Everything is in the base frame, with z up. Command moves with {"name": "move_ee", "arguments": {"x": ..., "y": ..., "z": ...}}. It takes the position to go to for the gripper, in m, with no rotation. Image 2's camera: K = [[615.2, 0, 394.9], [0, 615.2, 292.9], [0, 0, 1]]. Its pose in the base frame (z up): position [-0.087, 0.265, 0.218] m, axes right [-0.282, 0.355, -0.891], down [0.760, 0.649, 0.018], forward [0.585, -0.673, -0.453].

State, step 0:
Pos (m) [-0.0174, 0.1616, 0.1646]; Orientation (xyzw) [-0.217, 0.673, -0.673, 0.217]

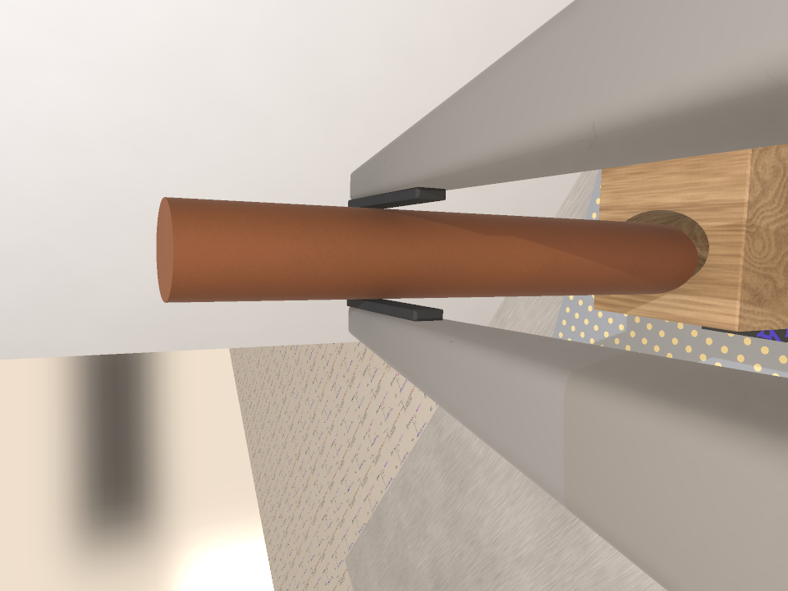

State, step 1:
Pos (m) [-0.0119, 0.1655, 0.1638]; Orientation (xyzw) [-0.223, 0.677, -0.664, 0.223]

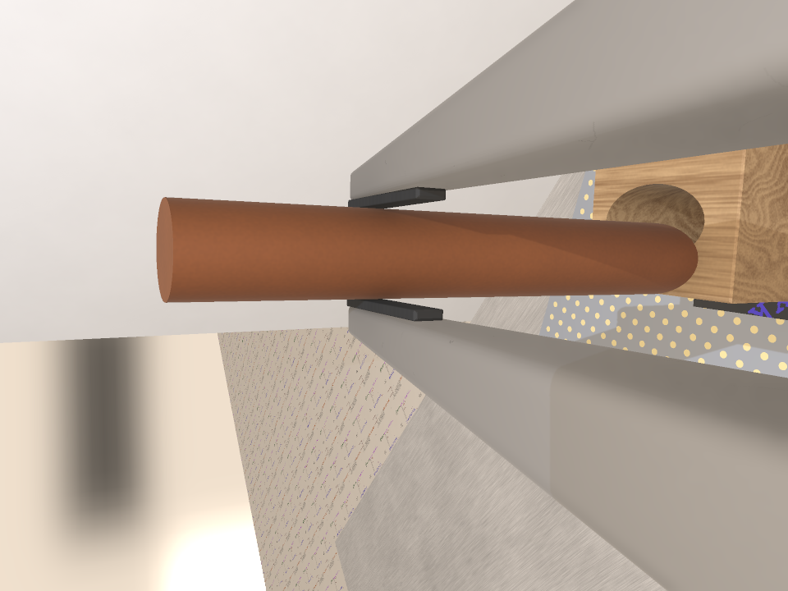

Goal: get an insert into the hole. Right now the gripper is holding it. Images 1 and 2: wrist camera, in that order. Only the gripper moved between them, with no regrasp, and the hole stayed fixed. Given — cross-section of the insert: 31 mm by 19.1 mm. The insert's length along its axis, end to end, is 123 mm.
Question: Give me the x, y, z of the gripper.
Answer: [-0.0119, 0.1655, 0.1638]
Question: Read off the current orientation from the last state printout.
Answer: [-0.223, 0.677, -0.664, 0.223]
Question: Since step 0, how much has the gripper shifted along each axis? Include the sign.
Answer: [0.0055, 0.0039, -0.0008]
